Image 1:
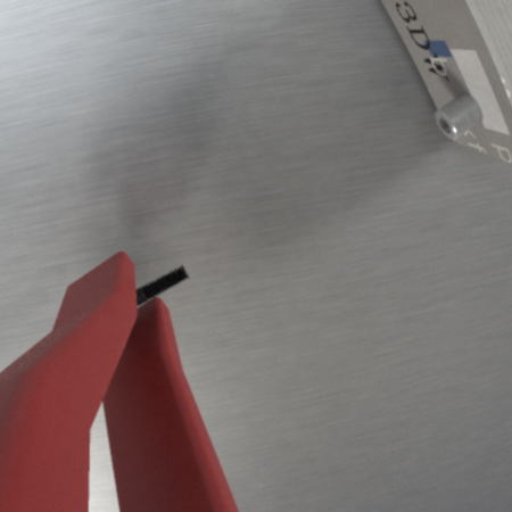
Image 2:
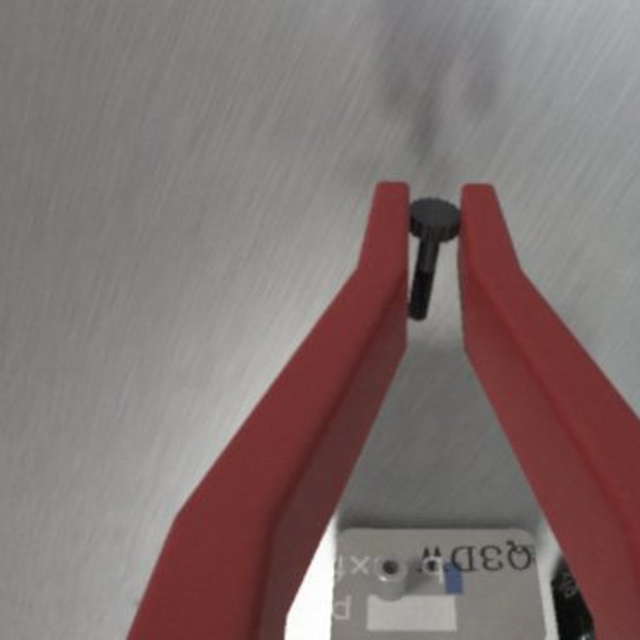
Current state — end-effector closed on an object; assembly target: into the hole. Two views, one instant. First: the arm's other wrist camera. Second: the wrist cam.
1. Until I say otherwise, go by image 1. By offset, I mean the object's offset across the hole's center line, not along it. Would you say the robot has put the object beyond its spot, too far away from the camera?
Yes
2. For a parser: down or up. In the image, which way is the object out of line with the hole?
up
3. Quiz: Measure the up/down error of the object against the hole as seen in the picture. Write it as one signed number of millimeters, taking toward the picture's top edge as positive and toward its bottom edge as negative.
+5.6 mm
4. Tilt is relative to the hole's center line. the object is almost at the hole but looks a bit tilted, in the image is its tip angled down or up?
its tip is angled down.
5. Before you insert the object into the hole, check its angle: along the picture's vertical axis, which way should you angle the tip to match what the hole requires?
Up
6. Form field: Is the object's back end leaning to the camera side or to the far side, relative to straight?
The back end leans 4.3° to the camera side.
